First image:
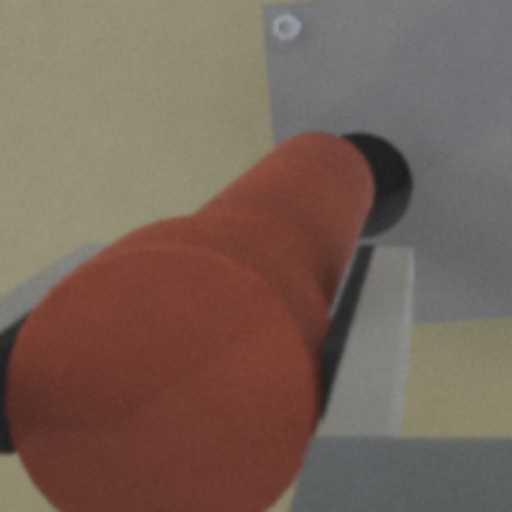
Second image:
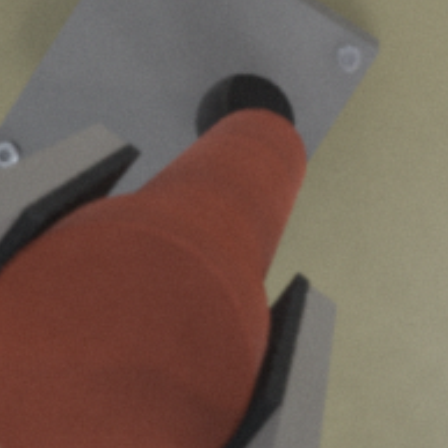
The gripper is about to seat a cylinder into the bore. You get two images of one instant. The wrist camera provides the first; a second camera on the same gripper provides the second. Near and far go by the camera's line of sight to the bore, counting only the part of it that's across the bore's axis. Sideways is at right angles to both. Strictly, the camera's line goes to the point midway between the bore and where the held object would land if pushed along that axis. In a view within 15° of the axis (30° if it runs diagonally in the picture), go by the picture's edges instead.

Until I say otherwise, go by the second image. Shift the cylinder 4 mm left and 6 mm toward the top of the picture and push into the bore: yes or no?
Yes. It's already straight, so go ahead.
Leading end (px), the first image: [315, 188]
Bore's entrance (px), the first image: [358, 185]
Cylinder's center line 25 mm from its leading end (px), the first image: [281, 235]
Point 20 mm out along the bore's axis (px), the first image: [343, 217]
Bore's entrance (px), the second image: [245, 122]
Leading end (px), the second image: [253, 161]
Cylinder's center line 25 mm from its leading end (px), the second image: [221, 206]
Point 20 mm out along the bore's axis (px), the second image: [221, 146]
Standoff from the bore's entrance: 10 mm
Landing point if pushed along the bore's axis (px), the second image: [263, 148]
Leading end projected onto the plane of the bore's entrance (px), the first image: [325, 175]
